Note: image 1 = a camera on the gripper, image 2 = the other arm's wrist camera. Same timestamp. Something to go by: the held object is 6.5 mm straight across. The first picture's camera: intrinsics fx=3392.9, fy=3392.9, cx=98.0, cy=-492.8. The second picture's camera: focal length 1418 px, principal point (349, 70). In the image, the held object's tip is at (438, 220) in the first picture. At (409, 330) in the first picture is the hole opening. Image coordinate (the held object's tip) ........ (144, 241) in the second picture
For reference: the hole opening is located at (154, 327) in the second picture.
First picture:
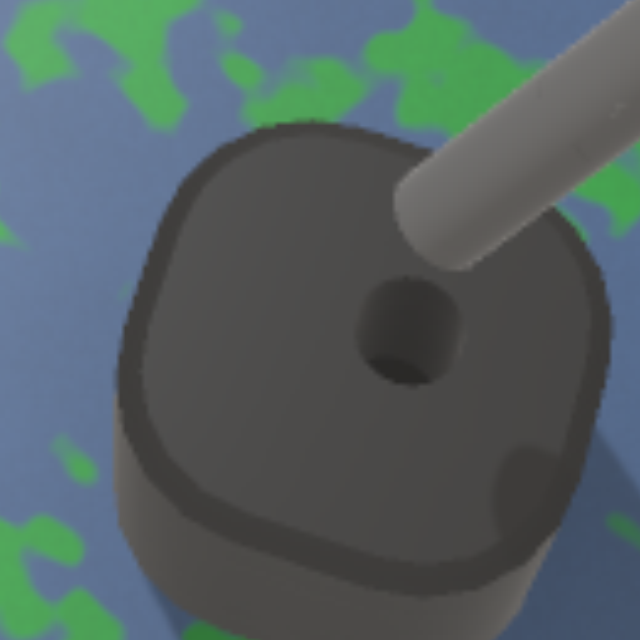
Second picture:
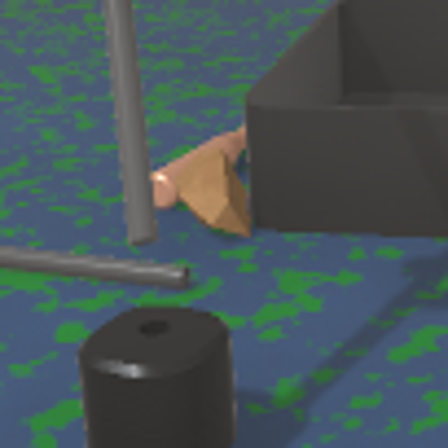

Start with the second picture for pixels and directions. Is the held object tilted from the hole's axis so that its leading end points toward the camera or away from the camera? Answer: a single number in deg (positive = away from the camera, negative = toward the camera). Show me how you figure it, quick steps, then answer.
If it were straight, the held object would be seen about 68° from end-on
It's seen about 102° from end-on
Its top leans 102 - 68 = 34° away from the camera, so its leading end points toward the camera
Final answer: -34
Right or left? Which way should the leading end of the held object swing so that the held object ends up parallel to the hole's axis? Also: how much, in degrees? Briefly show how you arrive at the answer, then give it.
Leading end at (144, 241)
50 mm back along its center line: (119, 21)
If it were straight, that would be at (124, 11)
The difference has a component of 5.6 px left
At about 4.78 px/mm, that's 5.6 / 4.78 = 1.2 mm
Its top leans asin(1.2 / 50) = 1° that way, so its leading end points right
Final answer: left, 1 degree
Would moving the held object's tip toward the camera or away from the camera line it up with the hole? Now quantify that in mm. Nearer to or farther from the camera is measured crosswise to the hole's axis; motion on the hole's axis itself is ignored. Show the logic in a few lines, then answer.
The second picture: leading end at (144, 241), hole at (154, 327)
The first picture: leading end at (438, 220), hole at (409, 330)
Let g be the gap along the axis, d the offset away from the second picture's camera, and s the offset to the right in the second picture
s ≈ -0.6 mm
In the second picture it looks 18.1 mm out along the axis: 0.9 g + 0.43 d = 18.1
In the first picture it looks -0.1 mm across the axis (right is positive): 0.82 d + 0.57 s = -0.1
Solving: g = 20.0 mm, d = 0.3 mm
Final answer: toward, 0.3 mm
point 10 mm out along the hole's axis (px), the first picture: (423, 282)
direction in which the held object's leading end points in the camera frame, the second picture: [0.15, 0.94, -0.30]
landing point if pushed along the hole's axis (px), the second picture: (151, 327)
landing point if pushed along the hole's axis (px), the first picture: (410, 320)
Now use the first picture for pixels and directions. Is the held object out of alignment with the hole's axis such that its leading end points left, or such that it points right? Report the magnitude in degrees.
left, 27 degrees
